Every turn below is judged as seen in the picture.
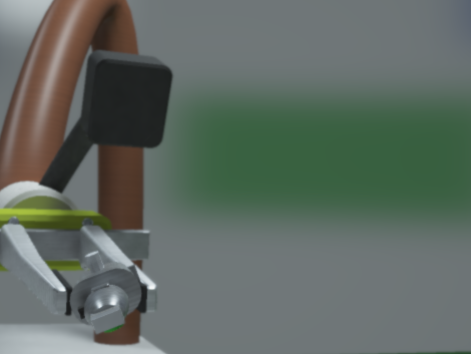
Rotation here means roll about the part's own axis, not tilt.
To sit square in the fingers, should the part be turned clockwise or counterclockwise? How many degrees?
clockwise, 23 deg
